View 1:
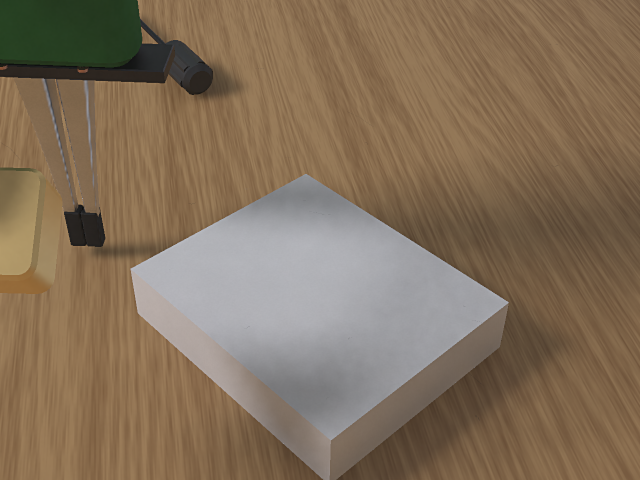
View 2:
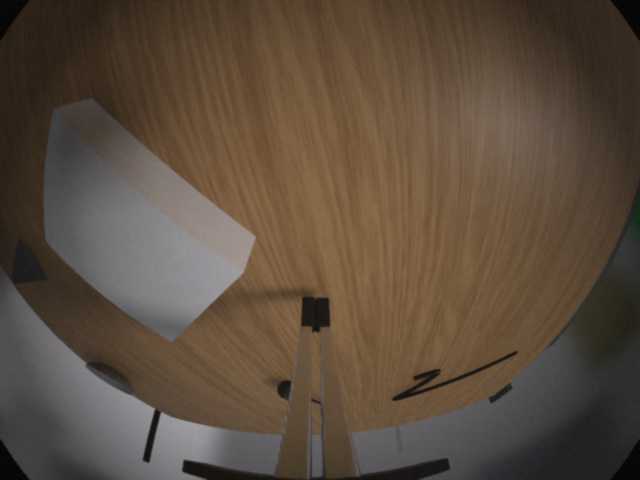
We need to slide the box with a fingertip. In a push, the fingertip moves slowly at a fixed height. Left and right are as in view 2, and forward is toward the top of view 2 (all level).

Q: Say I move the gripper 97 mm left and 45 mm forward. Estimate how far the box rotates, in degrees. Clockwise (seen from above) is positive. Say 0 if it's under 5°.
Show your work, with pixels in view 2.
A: The push goes from [315, 300] to [150, 242].
In view 2, it goes mostly left.
The center of mass is at [120, 239]. Projected to the push's height, it's at [126, 233].
The push's line passes through the center of mass.
Pushing left, through the center of mass, slides it with almost no turn.
Answer: 0
